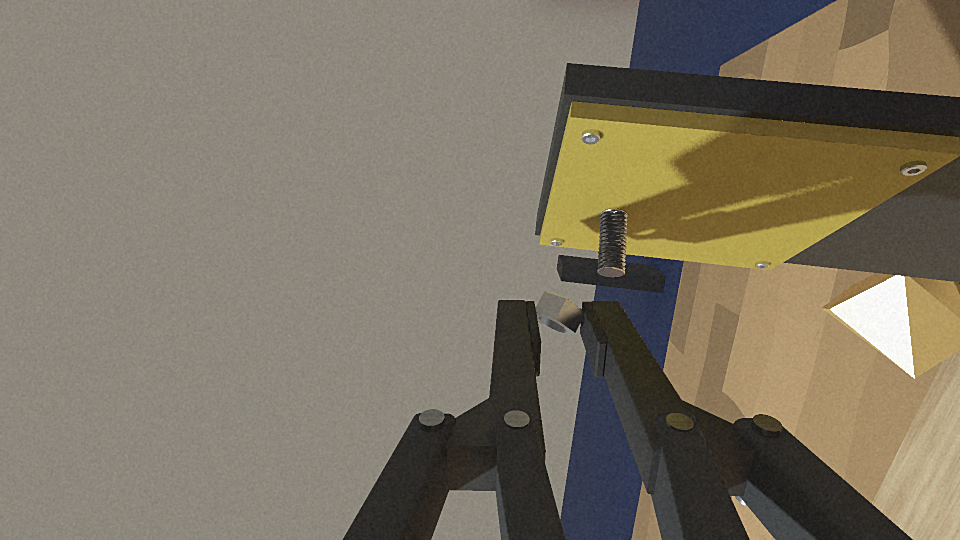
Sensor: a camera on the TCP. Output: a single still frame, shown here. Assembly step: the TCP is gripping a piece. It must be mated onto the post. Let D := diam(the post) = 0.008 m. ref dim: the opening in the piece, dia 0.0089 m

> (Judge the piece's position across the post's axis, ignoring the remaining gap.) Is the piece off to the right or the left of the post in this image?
The left
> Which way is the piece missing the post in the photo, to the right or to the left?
It's missing it to the left.
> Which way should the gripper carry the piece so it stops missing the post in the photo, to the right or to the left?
It should carry it to the right.
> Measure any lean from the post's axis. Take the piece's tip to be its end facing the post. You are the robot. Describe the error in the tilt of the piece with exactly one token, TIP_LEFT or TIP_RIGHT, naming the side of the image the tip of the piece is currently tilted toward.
TIP_RIGHT
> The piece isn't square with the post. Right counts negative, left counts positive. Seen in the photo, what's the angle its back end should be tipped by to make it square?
-22°
